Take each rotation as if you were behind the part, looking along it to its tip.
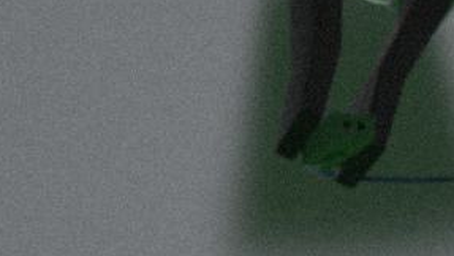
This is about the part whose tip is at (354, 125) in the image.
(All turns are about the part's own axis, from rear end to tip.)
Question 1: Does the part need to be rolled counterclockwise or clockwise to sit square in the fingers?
counterclockwise
